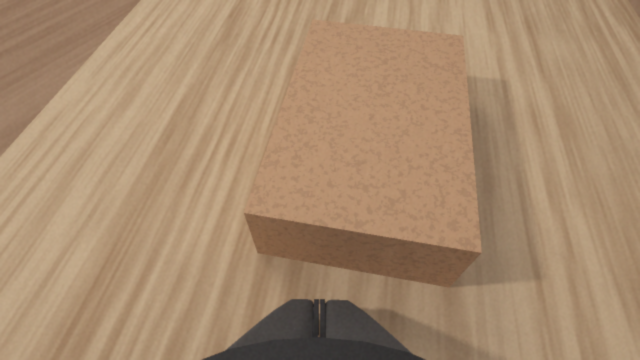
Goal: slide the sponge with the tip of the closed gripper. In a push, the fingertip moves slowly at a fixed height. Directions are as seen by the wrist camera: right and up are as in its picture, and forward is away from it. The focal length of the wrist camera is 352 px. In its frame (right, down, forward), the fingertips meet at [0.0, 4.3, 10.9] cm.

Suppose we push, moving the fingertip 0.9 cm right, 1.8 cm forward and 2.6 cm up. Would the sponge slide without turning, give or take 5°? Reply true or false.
true
